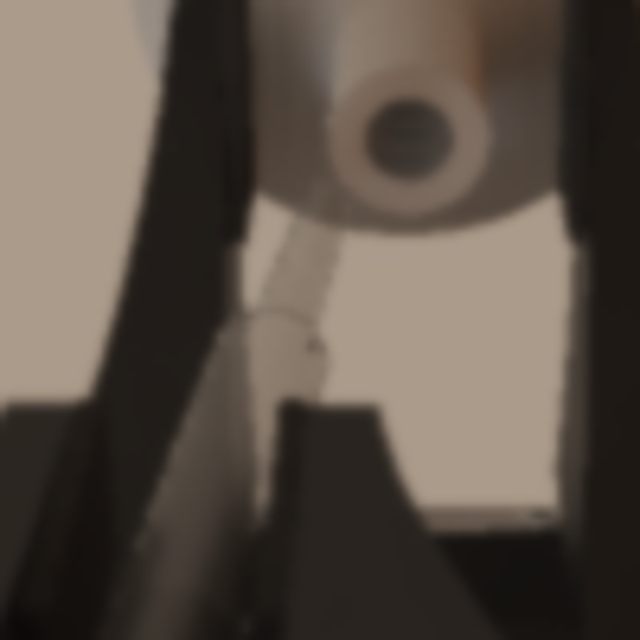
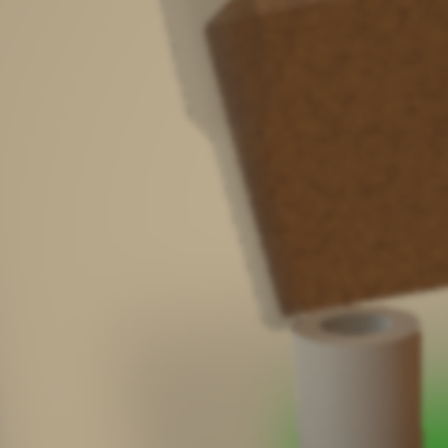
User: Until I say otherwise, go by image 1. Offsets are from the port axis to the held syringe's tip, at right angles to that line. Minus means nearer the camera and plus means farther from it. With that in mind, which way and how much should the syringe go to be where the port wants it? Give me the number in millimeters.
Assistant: -5 mm
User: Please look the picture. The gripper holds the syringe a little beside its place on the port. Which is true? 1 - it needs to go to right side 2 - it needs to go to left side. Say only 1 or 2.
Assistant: 1
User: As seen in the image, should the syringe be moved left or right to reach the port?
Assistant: Right
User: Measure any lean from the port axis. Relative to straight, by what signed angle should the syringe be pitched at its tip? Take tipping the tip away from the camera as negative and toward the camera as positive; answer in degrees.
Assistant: -9°
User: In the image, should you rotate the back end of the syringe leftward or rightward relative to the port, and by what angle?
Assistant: Rightward, 9°
